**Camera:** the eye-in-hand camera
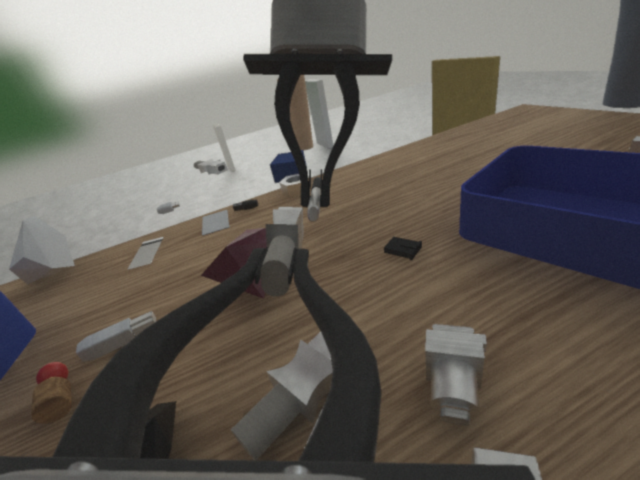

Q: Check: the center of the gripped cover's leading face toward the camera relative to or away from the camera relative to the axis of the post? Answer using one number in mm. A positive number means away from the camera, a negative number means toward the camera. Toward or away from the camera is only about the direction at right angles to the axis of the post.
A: 6
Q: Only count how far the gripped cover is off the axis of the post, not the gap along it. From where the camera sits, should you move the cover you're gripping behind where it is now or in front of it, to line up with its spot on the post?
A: In front
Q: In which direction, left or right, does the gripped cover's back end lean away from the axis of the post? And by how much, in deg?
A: 1.0° right
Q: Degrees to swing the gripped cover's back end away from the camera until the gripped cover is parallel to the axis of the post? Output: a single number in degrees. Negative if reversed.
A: -0.5
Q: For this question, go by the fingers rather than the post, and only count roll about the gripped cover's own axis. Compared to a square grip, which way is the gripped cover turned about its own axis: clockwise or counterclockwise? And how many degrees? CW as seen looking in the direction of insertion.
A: 0.0°
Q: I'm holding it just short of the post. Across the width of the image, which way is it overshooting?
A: To the left.
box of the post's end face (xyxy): [309, 206, 317, 221]
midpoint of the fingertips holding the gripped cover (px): (281, 251)
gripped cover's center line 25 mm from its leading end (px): (287, 236)
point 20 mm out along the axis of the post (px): (311, 223)
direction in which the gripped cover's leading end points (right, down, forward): [0.01, -0.38, 0.92]
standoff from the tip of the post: 11 mm
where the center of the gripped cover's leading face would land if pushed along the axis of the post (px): (292, 217)
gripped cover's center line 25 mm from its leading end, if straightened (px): (286, 236)
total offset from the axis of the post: 14 mm
